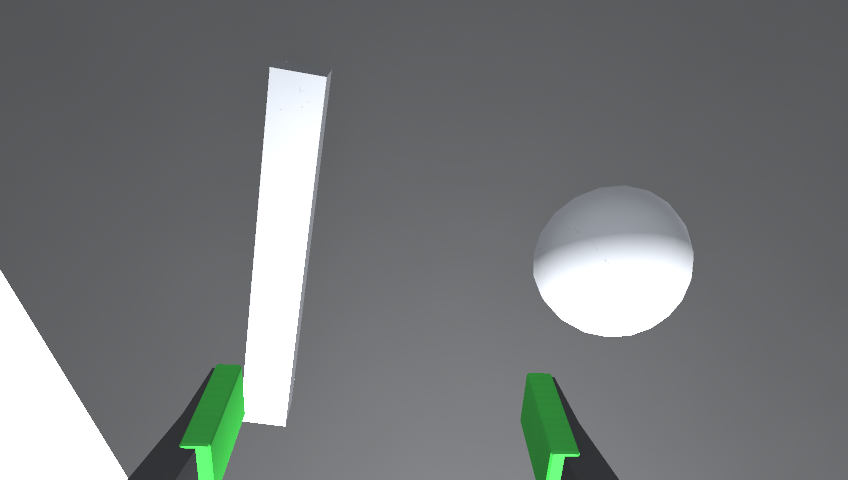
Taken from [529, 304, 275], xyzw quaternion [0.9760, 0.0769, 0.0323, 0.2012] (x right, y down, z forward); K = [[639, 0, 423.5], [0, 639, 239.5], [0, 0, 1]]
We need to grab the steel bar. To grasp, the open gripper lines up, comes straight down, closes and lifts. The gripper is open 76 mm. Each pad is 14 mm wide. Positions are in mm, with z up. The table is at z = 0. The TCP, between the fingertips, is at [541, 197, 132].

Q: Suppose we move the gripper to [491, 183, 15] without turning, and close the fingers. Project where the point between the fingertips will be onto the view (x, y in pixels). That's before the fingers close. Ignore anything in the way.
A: [274, 243]

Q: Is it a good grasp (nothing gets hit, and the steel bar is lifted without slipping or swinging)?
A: Yes.

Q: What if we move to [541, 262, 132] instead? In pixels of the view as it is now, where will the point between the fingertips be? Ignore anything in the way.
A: [424, 166]

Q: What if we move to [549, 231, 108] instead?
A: [433, 247]

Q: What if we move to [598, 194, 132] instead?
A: [585, 426]

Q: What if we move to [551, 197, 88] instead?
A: [418, 317]
